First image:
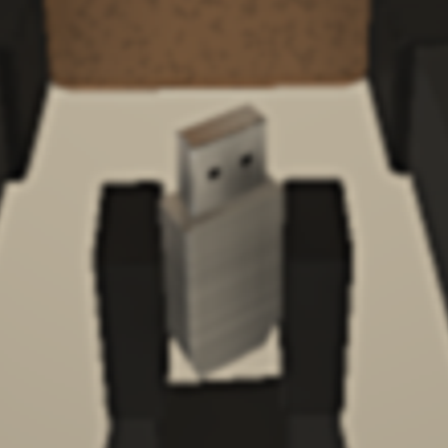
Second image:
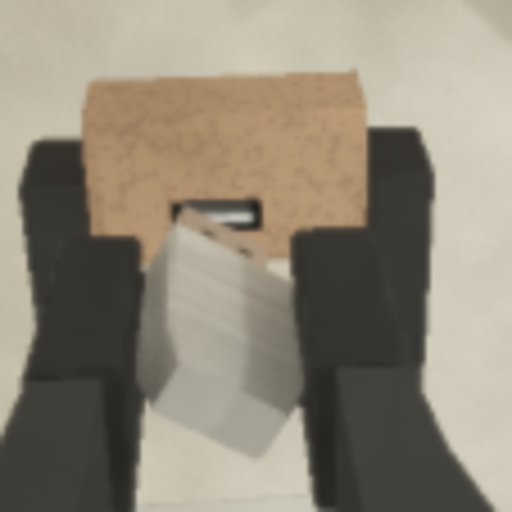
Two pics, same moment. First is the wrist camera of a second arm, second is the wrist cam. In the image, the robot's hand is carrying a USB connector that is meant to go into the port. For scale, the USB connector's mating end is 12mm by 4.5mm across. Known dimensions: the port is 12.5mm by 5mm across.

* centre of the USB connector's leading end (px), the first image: [221, 124]
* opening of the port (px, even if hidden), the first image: [221, 63]
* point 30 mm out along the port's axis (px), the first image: [224, 248]
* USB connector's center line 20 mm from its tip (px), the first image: [223, 234]
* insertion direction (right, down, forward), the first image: [-0.01, -0.92, -0.40]
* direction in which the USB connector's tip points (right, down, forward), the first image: [-0.01, -0.87, -0.49]
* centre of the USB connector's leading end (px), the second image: [217, 239]
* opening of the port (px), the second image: [216, 215]
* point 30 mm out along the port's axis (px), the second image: [218, 333]
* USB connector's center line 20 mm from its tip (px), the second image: [218, 307]
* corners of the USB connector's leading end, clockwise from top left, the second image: [185, 204], [266, 246], [249, 274], [168, 233]
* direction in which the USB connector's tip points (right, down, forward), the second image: [-0.03, -0.38, 0.92]
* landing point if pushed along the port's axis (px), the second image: [216, 203]
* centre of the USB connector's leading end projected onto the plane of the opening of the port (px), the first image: [220, 56]
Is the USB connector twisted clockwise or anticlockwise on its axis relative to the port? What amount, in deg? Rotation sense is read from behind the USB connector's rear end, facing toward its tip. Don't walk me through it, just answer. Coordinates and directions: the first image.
31° clockwise
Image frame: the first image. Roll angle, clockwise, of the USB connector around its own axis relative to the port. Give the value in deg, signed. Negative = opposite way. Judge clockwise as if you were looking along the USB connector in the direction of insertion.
+31
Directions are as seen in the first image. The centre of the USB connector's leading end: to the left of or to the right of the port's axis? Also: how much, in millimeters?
0.2 mm left
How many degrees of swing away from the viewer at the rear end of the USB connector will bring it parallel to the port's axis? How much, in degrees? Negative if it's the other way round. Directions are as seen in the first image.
-6
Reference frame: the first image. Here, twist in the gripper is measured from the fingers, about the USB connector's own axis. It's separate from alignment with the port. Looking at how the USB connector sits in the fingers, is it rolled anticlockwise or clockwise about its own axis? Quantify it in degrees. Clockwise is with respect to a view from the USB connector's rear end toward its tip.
31° clockwise
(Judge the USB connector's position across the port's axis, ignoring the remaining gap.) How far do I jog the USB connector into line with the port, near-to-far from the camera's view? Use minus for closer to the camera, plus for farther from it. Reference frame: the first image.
-1.9 mm
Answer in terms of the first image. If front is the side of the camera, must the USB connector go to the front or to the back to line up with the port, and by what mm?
To the front, 1.9 mm.
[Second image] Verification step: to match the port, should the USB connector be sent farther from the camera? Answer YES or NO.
YES
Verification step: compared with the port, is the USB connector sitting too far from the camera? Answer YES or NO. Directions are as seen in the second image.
NO
